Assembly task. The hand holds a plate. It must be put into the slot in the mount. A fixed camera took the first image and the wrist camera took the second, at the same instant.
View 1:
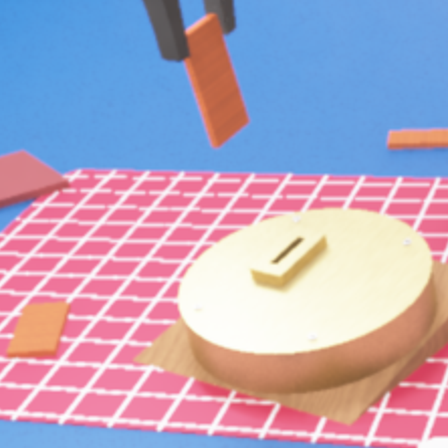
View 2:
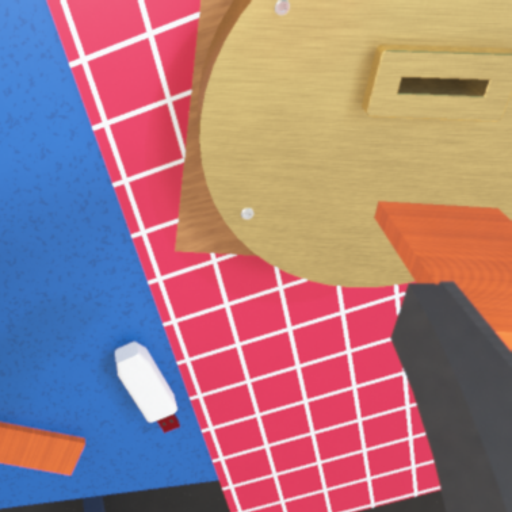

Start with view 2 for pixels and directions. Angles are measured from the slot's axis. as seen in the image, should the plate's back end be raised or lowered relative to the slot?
it should be lowered.
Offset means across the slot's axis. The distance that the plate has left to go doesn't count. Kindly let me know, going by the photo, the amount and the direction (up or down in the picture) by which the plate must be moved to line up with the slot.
Up, 3.3 mm
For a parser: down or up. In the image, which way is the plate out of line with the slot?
down
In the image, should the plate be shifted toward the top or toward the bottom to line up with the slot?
Toward the top
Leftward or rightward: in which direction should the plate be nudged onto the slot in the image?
Rightward
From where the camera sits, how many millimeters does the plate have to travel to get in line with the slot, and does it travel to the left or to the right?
24.1 mm, to the right
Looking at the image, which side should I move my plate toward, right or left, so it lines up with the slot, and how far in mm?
Right, 24.1 mm
